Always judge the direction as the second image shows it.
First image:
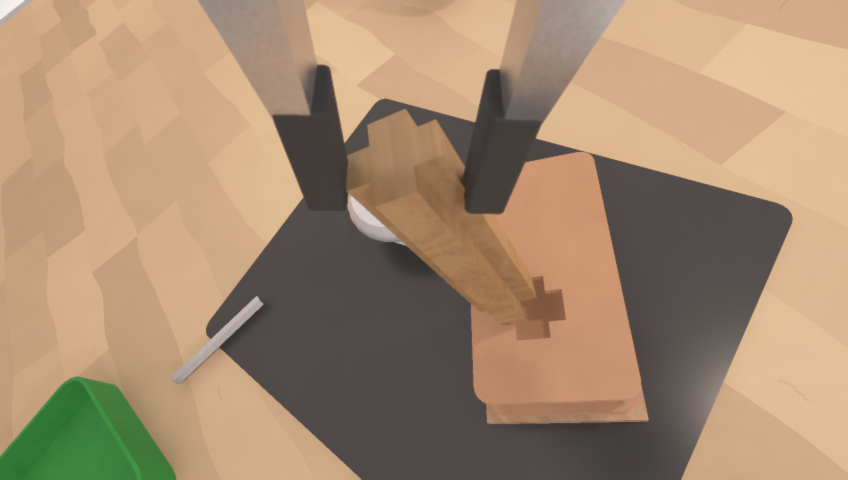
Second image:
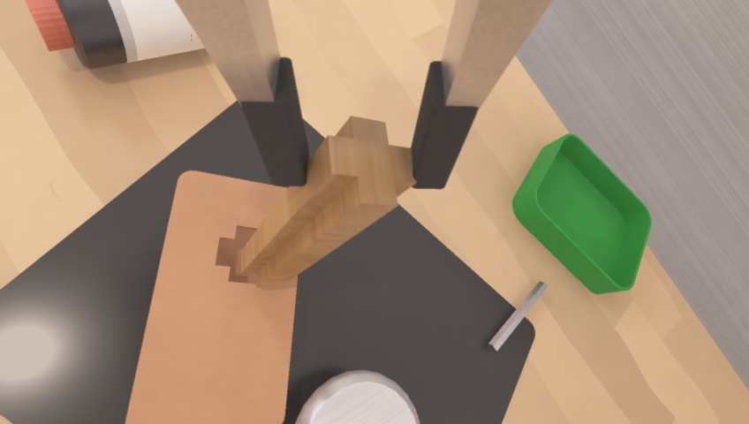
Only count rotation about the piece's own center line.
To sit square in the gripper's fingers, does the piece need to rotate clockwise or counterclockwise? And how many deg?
clockwise, 8°
